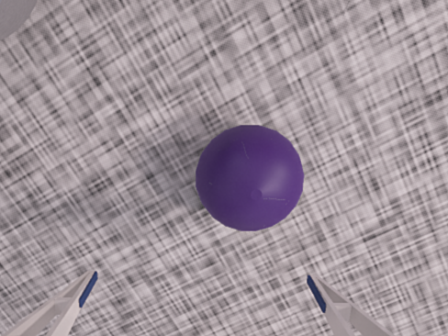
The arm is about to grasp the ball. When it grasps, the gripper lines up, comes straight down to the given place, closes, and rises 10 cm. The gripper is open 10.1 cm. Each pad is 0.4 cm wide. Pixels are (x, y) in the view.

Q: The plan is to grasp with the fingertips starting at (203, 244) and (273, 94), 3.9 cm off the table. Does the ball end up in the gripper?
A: Yes.
